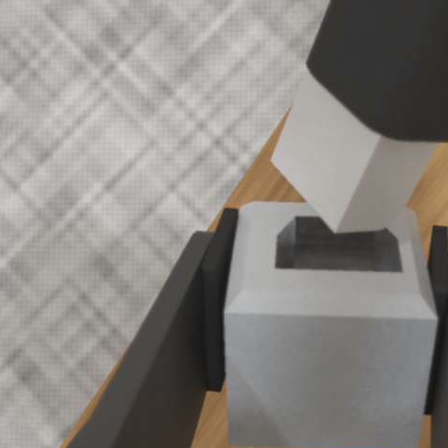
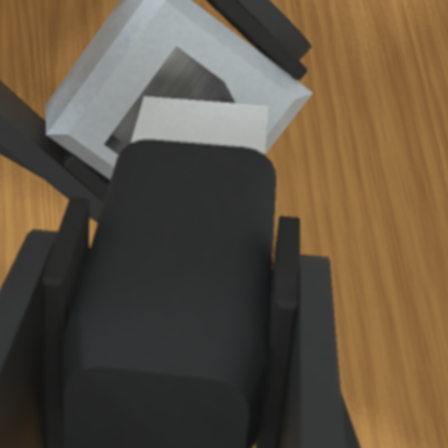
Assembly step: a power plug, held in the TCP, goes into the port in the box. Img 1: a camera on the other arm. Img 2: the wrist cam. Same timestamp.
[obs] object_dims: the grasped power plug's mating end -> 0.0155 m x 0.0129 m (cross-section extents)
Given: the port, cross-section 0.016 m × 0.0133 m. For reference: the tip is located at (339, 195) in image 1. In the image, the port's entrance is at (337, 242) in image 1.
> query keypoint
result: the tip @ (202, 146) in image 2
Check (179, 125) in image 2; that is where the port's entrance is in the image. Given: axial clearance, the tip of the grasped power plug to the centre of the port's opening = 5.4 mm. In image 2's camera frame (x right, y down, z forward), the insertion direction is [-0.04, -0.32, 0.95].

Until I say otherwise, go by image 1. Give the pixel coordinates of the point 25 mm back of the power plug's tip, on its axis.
(422, 15)
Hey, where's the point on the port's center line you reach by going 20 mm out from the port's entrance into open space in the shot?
(346, 97)
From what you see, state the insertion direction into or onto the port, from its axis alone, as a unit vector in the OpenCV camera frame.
[-0.02, 0.83, 0.56]
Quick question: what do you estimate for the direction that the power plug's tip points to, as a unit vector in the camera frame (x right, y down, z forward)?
[-0.34, 0.77, 0.54]
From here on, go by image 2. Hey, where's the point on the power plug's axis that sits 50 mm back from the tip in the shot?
(160, 392)
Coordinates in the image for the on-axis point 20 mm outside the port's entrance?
(200, 158)
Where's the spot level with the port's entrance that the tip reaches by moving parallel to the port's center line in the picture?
(197, 137)
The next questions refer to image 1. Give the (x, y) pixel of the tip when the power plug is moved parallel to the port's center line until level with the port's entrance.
(337, 230)
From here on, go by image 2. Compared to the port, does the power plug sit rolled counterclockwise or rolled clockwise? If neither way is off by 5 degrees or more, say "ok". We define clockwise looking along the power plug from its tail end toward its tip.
Clockwise
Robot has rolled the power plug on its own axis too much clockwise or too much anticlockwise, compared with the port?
clockwise
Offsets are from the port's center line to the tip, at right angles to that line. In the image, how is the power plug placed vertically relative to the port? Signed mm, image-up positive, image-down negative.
-1.7 mm
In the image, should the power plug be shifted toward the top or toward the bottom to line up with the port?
Toward the top
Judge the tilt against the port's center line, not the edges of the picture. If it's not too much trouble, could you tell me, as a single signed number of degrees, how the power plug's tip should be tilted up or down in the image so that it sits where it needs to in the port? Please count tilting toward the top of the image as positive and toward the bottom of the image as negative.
-15°
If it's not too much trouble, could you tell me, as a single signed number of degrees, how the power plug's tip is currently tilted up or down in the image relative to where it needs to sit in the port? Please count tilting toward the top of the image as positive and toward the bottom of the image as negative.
+15°
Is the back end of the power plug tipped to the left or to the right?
left
